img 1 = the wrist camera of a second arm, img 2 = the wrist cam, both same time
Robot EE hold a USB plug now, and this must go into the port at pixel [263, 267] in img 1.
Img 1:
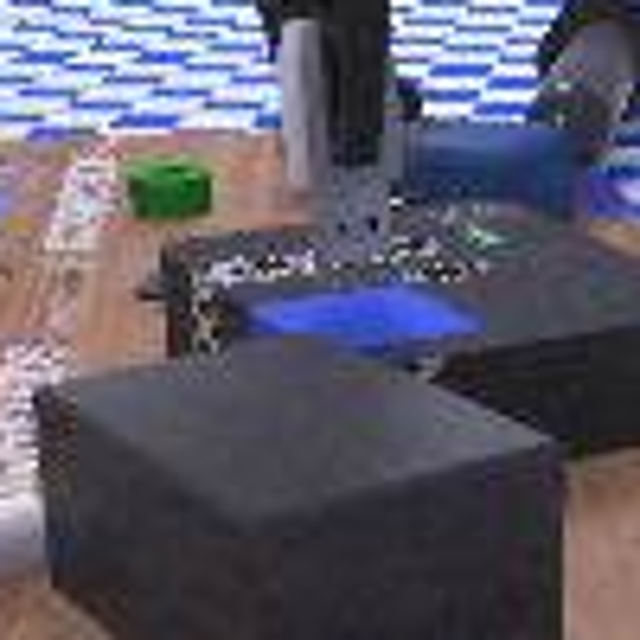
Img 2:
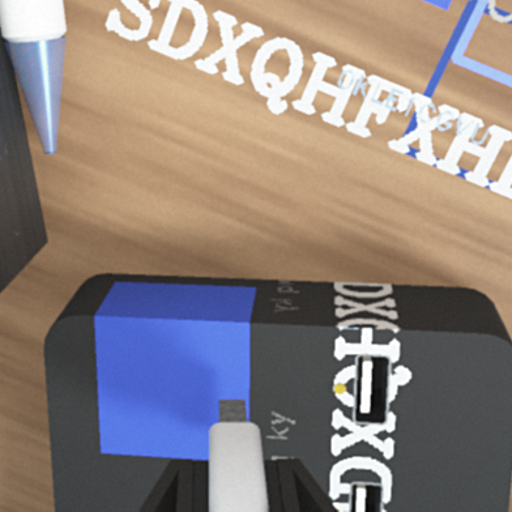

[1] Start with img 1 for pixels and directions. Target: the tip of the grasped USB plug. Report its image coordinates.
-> [354, 261]
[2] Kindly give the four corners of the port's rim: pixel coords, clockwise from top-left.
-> [222, 268], [292, 258], [304, 265], [233, 275]
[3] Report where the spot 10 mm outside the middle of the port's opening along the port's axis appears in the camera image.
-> [260, 207]
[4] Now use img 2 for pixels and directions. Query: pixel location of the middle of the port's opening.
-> [371, 389]
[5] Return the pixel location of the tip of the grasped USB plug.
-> [232, 430]
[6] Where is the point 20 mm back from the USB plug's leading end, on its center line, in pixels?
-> [235, 502]
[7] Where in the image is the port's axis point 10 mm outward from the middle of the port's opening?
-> [375, 421]
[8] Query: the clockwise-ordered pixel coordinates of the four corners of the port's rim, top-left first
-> [357, 355], [389, 356], [385, 423], [354, 421]
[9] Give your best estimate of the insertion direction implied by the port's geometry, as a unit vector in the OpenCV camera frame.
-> [0.12, -0.28, 0.95]
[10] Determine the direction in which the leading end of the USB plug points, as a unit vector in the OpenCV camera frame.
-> [0.00, -0.26, 0.96]
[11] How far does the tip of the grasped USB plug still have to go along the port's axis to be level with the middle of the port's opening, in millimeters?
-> 5.6 mm
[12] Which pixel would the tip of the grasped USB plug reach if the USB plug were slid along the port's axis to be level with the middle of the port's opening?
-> [235, 412]
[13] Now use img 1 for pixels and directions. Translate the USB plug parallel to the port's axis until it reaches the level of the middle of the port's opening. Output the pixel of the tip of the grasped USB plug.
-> [355, 296]
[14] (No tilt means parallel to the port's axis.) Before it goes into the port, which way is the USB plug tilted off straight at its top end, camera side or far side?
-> Far side
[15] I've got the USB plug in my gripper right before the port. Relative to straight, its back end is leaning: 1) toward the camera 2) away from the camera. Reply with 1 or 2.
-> 2
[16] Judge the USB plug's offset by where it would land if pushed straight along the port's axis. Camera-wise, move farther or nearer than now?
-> Farther
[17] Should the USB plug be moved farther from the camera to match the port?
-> Yes
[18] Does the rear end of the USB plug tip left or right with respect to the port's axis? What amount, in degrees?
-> left, 3.8 deg
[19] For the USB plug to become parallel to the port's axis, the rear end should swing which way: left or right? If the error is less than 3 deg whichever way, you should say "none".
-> right
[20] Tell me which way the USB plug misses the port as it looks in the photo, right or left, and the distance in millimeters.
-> Right, 14.7 millimeters
